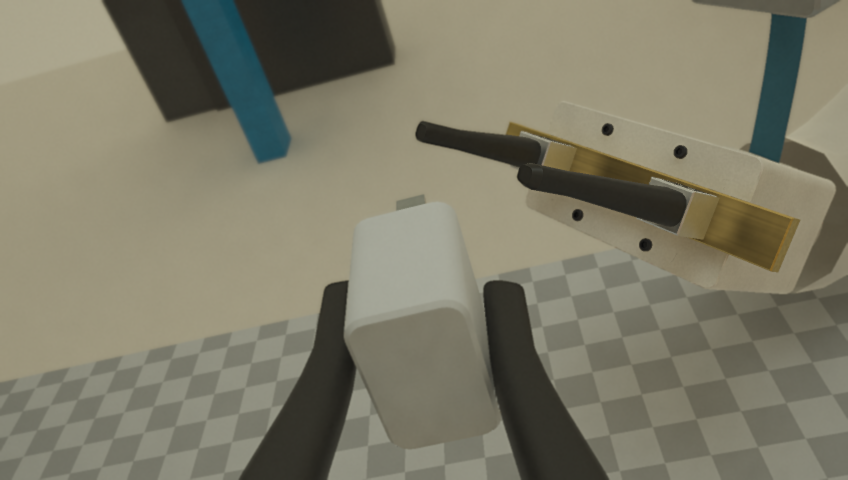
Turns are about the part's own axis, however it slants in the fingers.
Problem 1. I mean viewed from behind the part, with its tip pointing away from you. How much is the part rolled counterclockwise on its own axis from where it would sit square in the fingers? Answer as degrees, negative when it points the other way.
+15
